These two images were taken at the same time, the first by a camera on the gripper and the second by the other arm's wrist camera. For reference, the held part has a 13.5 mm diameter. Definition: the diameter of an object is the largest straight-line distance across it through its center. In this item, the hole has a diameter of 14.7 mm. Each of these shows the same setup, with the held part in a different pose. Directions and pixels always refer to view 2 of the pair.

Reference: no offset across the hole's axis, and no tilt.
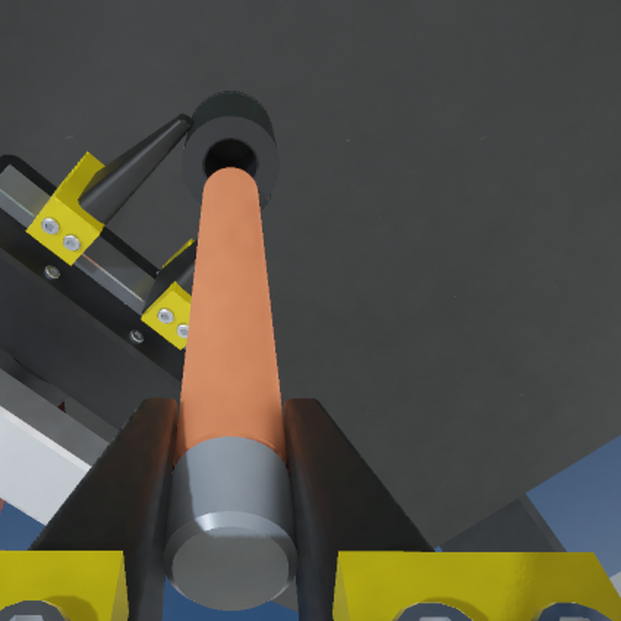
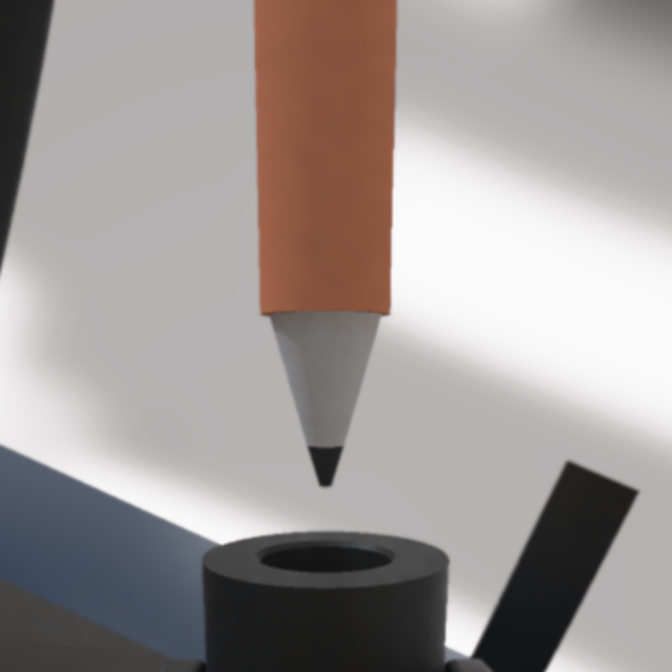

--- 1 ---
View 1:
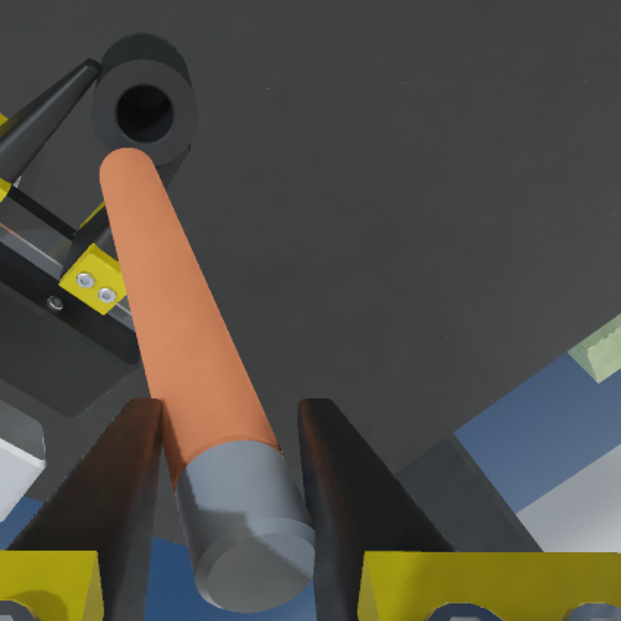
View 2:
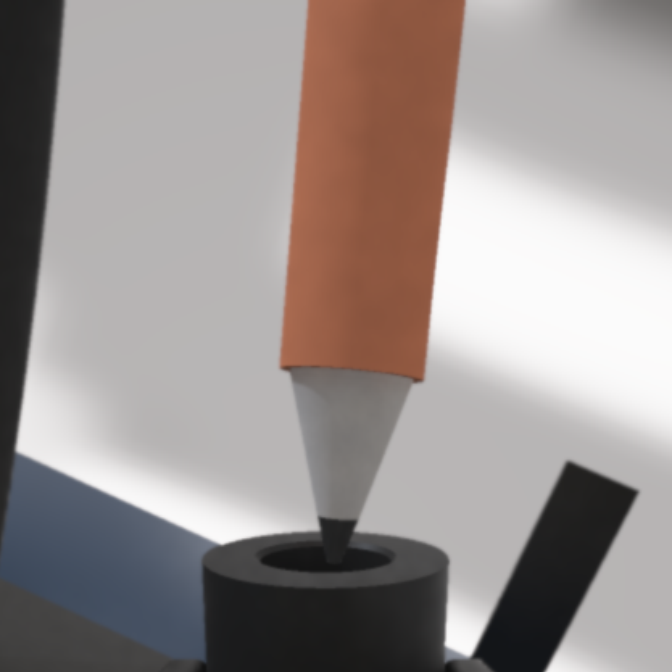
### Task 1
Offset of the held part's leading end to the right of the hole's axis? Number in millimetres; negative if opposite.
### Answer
0.9
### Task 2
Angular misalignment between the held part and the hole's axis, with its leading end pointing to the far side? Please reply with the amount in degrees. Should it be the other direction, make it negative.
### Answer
-5
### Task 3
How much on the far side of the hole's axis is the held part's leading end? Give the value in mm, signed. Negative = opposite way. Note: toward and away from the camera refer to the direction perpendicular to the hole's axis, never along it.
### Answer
-11.3
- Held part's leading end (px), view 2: (333, 562)
